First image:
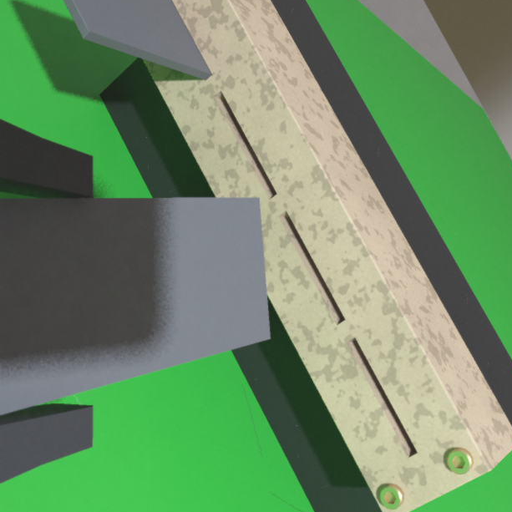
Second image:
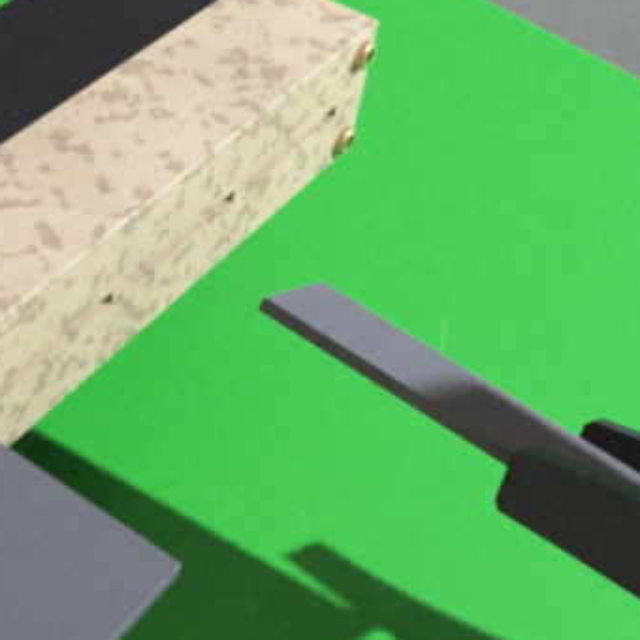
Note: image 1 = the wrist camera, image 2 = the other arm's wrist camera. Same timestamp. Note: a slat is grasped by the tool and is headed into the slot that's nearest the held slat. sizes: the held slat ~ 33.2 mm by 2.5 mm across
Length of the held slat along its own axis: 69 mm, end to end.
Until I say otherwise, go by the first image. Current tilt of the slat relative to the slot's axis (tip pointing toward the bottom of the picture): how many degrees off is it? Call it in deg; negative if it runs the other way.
-4

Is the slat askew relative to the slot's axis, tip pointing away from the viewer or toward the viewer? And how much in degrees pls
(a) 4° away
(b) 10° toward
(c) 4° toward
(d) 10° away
c

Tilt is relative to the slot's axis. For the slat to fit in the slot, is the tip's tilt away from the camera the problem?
No

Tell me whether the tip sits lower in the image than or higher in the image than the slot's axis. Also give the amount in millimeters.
higher, 0.1 mm

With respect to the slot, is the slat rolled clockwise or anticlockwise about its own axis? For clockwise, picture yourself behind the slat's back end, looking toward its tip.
clockwise

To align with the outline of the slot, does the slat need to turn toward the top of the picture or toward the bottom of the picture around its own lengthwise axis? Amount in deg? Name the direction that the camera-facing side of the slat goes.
up, 30°

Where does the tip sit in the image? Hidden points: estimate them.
(261, 268)

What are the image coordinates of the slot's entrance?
(311, 267)

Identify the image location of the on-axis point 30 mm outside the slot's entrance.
(241, 270)

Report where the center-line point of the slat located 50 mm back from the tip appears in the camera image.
(73, 295)

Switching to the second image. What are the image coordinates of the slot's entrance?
(184, 237)

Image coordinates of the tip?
(290, 294)

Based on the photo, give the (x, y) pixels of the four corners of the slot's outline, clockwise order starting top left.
(131, 276), (235, 189), (232, 201), (129, 288)

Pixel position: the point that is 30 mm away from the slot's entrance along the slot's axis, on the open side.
(326, 314)

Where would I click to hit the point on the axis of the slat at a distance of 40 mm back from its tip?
(497, 421)

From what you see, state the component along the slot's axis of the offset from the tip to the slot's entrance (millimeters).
22.7 mm

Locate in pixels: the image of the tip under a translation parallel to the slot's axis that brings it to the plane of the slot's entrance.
(184, 236)

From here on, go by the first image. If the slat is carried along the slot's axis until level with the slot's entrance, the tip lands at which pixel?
(311, 267)

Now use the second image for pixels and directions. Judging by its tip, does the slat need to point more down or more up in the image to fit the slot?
down
